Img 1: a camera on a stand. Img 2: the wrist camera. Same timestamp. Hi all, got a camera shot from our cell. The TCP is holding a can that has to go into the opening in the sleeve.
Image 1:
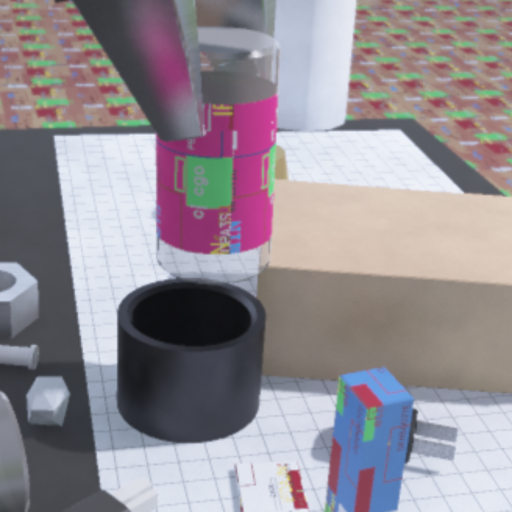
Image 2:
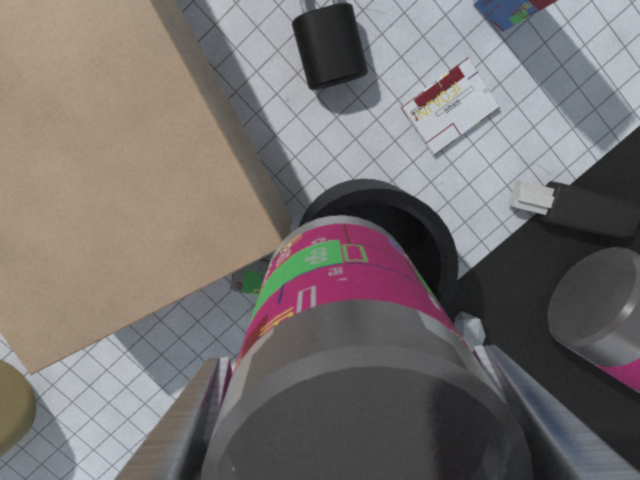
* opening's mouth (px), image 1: [192, 312]
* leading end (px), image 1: [213, 261]
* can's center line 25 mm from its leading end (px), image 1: [214, 206]
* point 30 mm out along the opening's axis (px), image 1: [194, 248]
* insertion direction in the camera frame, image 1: [-0.07, 0.91, 0.41]
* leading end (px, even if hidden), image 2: [339, 285]
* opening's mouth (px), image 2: [375, 272]
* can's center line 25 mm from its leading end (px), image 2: [342, 314]
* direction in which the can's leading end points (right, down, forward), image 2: [-0.02, -0.25, 0.97]
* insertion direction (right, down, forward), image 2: [-0.03, -0.21, 0.98]
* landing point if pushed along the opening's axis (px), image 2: [336, 271]
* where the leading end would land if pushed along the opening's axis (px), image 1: [211, 299]
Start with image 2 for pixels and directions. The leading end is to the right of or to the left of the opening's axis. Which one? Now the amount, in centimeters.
1.4 cm left
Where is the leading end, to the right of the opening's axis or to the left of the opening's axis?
left
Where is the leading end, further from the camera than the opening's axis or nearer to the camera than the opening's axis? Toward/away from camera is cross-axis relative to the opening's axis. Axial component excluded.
nearer
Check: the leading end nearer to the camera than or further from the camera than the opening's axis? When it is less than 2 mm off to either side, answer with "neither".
nearer
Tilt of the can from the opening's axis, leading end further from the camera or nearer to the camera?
nearer
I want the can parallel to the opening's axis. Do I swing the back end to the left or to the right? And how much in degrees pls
1 degree right
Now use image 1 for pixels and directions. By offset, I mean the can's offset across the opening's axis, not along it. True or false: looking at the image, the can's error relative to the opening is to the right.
True
